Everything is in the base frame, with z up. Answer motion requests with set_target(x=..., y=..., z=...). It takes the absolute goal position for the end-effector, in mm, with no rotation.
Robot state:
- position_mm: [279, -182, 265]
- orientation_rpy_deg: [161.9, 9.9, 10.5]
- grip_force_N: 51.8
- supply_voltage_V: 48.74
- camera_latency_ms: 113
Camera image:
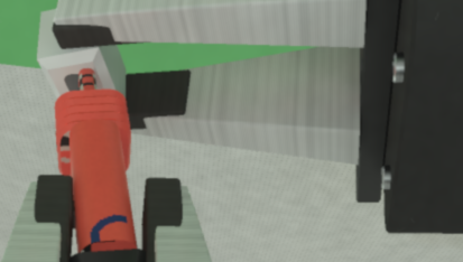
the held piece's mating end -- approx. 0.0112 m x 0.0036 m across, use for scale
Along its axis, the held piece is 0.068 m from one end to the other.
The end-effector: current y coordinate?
-182 mm
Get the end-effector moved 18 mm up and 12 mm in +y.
set_target(x=279, y=-170, z=283)
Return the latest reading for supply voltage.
48.74 V
